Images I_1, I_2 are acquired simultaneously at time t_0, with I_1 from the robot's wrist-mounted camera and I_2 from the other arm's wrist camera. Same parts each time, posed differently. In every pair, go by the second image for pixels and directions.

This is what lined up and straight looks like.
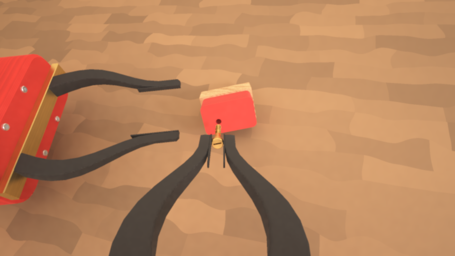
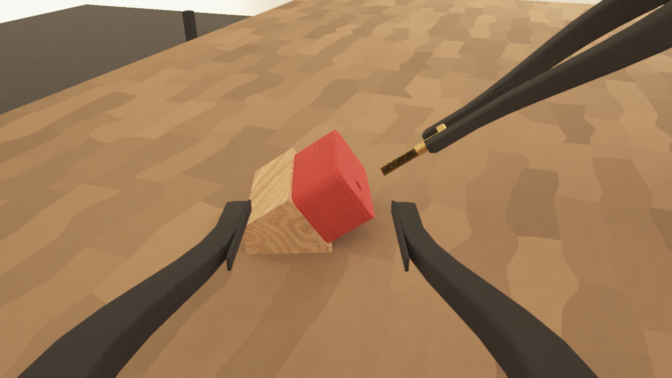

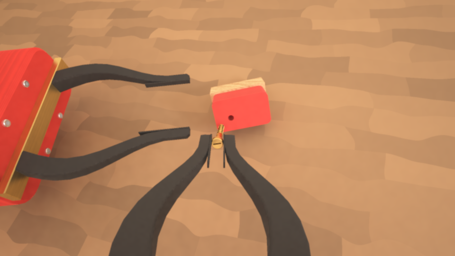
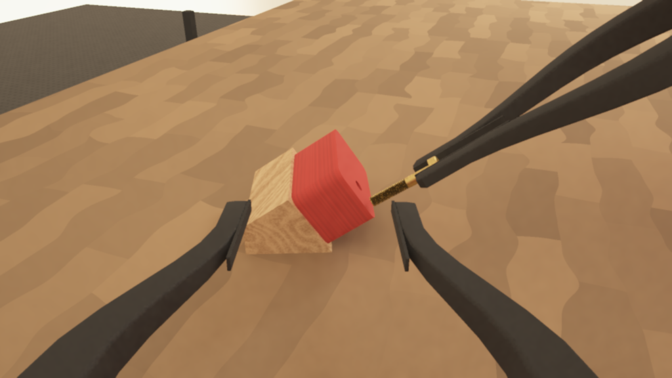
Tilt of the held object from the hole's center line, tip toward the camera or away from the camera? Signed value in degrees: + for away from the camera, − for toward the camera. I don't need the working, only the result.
+5
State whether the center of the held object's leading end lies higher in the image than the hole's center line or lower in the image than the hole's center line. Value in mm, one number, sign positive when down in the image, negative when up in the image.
+8
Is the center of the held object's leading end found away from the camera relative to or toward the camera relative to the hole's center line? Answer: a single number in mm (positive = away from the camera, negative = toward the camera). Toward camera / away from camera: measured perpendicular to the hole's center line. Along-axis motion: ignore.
-5
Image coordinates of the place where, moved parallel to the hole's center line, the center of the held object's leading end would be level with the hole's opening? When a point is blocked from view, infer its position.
(366, 204)
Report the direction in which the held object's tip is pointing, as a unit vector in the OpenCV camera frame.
[-0.83, 0.46, 0.32]
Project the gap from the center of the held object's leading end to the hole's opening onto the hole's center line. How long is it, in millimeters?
2 mm

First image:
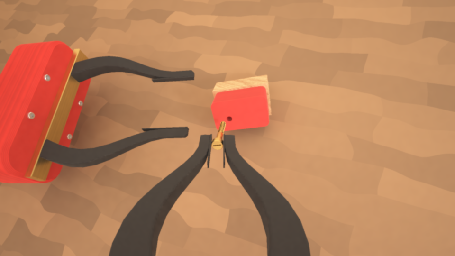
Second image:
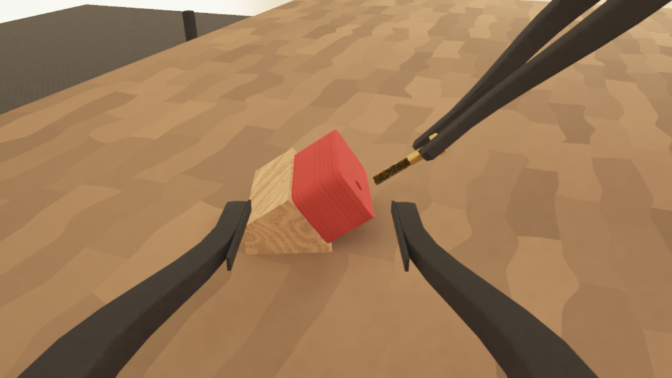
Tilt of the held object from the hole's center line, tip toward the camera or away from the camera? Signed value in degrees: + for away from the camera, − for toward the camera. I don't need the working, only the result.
-1
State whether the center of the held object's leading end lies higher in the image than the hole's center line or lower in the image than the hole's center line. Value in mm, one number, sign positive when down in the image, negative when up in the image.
+1
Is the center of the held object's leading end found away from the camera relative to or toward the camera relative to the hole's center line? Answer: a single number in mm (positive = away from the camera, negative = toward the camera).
-3
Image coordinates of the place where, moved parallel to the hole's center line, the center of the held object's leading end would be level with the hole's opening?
(359, 190)
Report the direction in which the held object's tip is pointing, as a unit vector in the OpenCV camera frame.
[-0.84, 0.49, 0.23]
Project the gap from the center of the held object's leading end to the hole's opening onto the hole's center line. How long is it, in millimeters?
7 mm

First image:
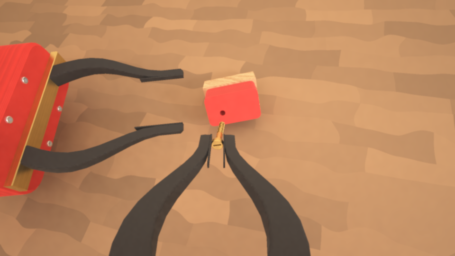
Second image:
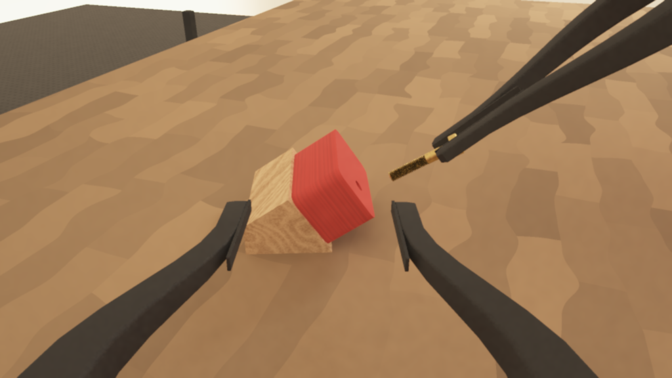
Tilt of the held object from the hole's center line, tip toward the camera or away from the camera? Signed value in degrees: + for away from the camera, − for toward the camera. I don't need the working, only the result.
+5
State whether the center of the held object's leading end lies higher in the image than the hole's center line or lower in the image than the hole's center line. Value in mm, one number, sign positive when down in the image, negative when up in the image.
+3
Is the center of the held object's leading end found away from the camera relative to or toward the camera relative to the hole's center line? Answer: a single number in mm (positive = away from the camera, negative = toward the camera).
+1
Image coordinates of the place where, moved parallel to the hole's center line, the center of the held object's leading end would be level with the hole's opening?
(363, 192)
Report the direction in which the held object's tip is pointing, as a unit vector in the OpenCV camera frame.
[-0.84, 0.42, 0.33]
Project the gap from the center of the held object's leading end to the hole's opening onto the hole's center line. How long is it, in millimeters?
12 mm
